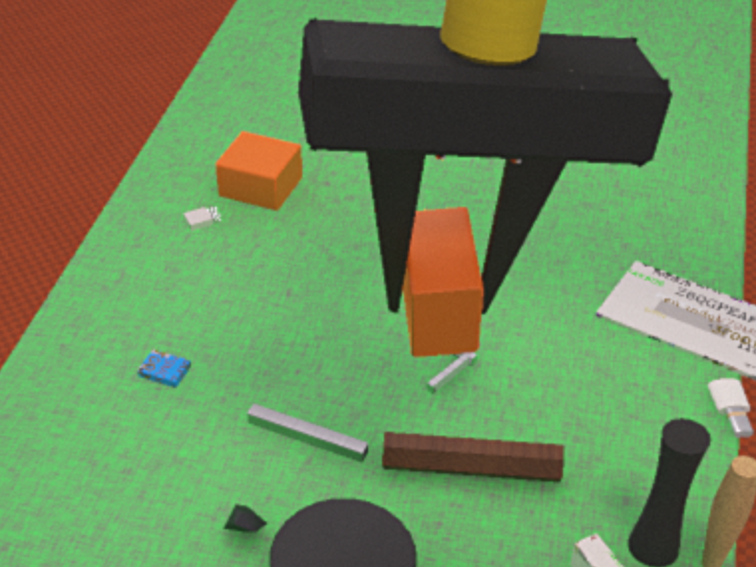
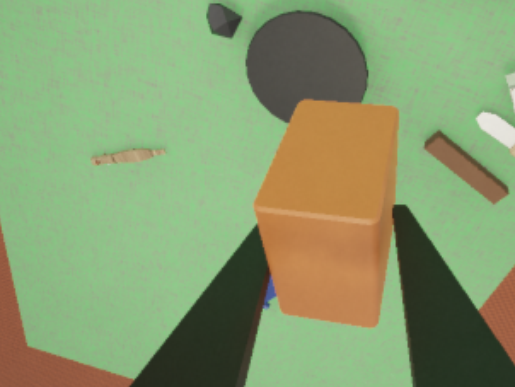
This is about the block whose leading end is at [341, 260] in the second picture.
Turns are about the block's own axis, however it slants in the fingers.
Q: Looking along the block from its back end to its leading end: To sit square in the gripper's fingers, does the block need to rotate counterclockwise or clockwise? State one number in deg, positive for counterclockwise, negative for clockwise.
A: 10

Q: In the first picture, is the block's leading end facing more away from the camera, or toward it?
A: Toward
